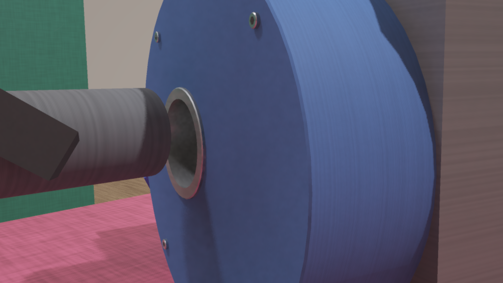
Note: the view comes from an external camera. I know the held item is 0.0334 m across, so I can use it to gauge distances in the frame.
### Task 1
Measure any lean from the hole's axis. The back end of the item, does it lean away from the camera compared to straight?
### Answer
No
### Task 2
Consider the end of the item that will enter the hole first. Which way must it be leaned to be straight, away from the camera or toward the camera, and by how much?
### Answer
Toward the camera, 15.3°
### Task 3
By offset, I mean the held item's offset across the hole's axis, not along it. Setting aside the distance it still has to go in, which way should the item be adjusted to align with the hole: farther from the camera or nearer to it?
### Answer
Nearer
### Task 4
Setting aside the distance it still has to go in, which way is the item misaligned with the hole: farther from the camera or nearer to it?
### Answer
Farther
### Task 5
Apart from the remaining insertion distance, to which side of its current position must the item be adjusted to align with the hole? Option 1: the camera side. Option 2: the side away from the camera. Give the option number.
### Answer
1
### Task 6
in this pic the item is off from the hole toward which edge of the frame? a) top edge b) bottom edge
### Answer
a
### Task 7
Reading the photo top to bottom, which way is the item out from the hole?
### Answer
Toward the top
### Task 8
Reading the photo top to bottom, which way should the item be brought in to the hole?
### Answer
Toward the bottom
